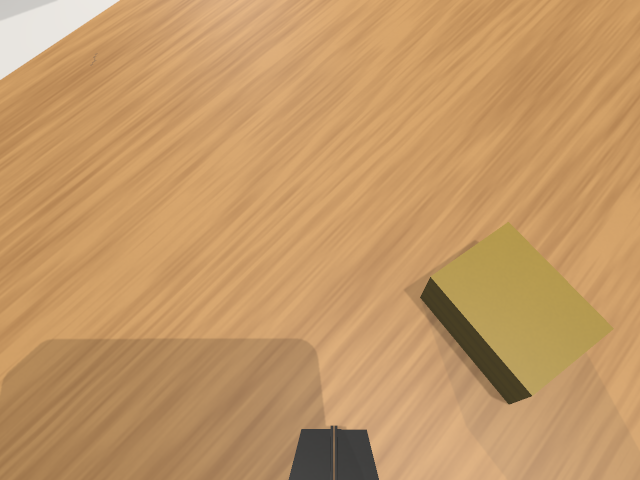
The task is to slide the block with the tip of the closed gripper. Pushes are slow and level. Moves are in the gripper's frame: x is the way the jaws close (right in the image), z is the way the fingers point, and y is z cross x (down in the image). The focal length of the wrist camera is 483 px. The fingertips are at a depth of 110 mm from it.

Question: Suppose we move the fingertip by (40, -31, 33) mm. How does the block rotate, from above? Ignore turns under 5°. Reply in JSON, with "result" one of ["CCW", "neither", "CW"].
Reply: {"result": "CW"}
